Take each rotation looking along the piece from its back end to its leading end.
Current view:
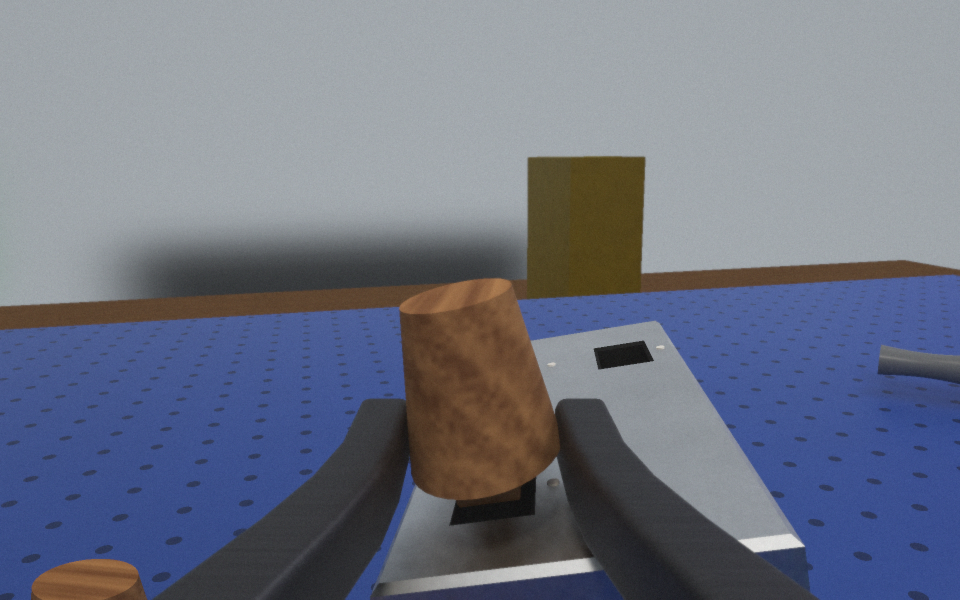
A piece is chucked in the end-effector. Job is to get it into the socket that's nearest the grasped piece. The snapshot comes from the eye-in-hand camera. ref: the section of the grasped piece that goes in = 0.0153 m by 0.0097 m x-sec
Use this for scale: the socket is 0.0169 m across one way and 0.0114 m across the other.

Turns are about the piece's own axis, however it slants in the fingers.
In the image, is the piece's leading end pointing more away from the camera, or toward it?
away
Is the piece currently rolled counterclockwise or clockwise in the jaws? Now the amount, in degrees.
6° clockwise
